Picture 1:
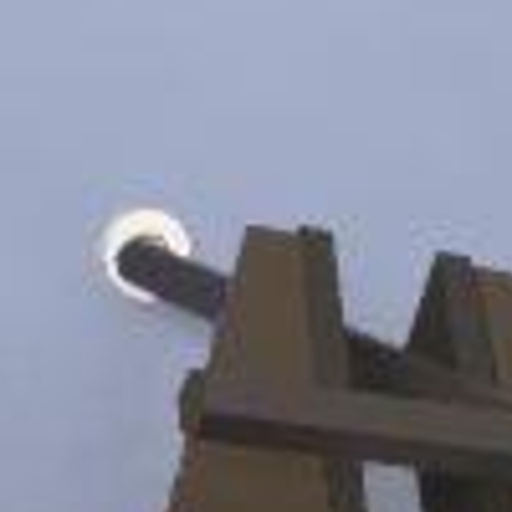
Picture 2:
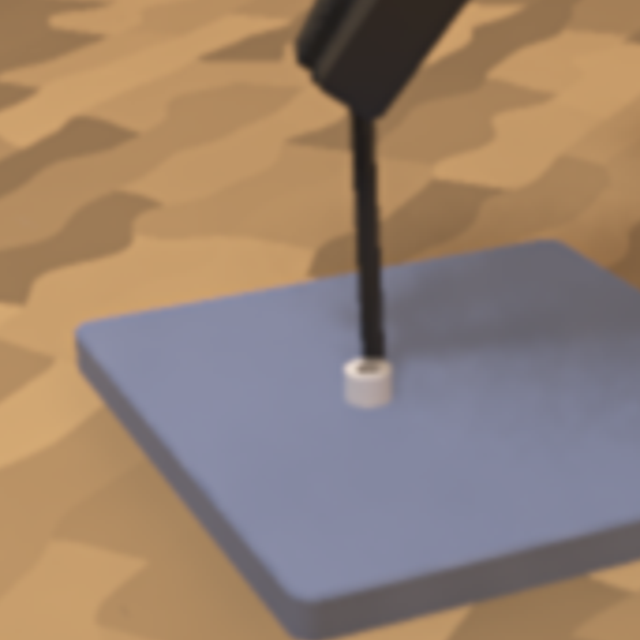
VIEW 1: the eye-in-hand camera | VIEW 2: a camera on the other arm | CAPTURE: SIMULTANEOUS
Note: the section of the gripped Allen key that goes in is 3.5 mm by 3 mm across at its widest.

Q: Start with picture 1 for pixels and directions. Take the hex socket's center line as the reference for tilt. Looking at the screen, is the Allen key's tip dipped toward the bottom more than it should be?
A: No
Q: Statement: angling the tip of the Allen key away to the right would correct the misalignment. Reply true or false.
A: true
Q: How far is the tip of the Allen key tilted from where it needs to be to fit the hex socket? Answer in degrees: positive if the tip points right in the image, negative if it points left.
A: -15°
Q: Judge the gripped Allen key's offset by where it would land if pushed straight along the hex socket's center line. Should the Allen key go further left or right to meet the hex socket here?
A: right
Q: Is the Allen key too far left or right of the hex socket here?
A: left
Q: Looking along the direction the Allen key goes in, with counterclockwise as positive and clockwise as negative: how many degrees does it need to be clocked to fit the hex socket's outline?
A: 12°
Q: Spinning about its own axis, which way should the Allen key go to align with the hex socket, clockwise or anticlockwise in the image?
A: It should go anticlockwise.
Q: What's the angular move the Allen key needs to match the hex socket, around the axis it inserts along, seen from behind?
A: 12 degrees counterclockwise
